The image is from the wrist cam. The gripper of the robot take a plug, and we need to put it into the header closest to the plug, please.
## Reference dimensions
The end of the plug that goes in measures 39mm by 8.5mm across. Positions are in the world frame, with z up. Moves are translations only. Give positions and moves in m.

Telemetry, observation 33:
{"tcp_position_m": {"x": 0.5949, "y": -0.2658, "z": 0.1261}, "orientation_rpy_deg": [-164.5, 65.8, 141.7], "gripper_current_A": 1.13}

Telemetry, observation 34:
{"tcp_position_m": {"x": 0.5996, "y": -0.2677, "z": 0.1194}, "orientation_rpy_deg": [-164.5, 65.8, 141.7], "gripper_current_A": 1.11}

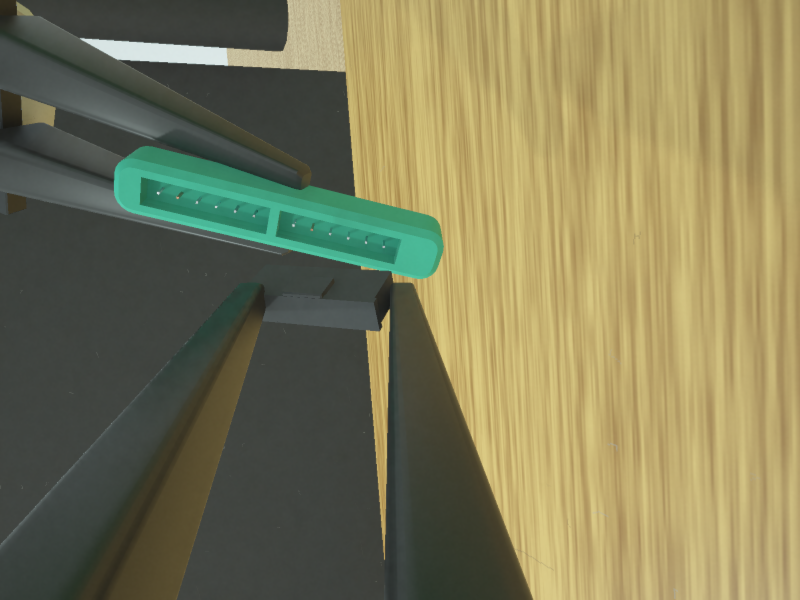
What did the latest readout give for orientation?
[-164.5, 65.8, 141.7]
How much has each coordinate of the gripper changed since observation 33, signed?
{"x": 0.0047, "y": -0.0019, "z": -0.0067}
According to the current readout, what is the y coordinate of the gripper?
-0.2677 m
